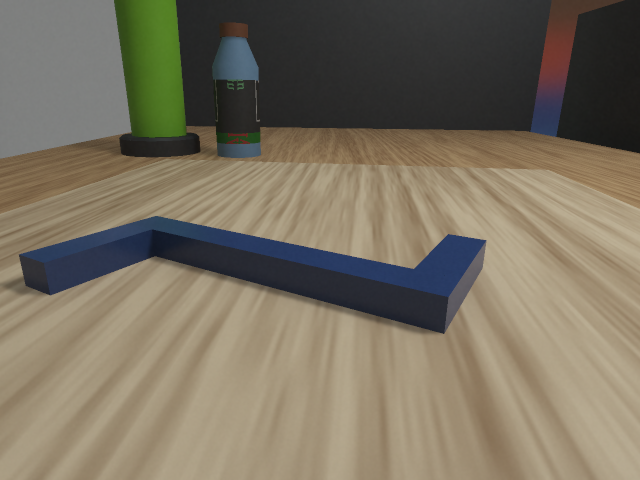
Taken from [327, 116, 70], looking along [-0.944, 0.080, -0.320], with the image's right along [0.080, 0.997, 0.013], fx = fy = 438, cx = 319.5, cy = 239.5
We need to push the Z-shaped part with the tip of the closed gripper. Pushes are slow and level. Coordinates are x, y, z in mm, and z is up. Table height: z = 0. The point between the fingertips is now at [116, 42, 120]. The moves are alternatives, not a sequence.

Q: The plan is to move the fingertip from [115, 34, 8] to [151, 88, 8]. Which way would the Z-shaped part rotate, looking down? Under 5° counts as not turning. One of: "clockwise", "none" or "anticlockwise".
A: none

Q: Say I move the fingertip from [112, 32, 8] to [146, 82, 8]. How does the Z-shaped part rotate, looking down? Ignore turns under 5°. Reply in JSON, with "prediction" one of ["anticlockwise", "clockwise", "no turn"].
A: {"prediction": "no turn"}

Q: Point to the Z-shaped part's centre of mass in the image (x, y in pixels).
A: [268, 261]
